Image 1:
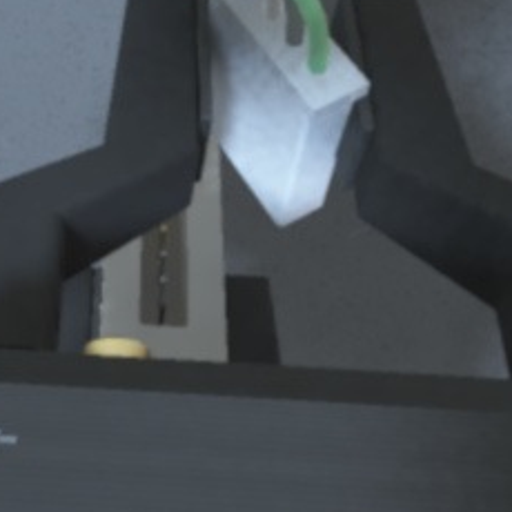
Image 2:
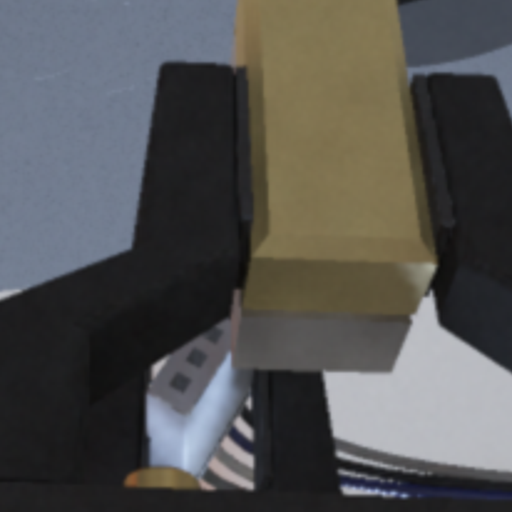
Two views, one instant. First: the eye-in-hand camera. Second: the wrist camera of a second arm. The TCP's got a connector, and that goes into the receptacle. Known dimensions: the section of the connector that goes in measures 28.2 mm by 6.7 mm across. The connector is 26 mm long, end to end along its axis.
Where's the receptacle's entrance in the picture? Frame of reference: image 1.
(164, 235)
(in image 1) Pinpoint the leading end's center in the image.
(238, 131)
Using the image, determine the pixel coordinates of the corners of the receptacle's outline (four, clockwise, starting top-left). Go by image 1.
(143, 154), (186, 157), (188, 327), (139, 324)
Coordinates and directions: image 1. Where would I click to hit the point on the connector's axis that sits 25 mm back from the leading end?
(259, 9)
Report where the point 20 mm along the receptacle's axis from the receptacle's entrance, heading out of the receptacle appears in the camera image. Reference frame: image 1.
(175, 159)
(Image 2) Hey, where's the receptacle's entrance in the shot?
(301, 217)
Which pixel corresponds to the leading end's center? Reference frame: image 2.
(220, 322)
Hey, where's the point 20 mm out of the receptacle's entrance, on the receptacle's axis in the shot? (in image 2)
(282, 299)
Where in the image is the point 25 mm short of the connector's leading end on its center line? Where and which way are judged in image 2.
(214, 407)
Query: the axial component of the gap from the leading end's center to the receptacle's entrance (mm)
27 mm
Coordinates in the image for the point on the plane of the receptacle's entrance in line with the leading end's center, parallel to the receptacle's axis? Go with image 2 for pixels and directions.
(236, 214)
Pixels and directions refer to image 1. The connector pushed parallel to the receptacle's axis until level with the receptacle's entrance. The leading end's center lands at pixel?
(215, 238)
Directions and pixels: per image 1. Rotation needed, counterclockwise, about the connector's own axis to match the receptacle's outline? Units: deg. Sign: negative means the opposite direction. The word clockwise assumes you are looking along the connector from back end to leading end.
-31
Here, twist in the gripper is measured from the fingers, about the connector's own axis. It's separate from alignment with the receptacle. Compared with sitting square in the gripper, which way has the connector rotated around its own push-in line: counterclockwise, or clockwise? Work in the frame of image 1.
It has rotated counterclockwise, by 31 degrees.
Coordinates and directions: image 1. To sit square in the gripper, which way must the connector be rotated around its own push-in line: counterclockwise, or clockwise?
It must be rotated clockwise, by 31 degrees.
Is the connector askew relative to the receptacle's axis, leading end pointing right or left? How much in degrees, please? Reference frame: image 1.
Right, 1°
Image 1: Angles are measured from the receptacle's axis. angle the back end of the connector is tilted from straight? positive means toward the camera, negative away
+3°
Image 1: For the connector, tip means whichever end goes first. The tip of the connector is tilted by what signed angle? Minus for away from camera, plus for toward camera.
-3°
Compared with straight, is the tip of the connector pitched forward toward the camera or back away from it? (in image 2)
The tip is pitched back away from the camera.
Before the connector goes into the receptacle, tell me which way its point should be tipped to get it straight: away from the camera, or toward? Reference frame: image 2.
Toward
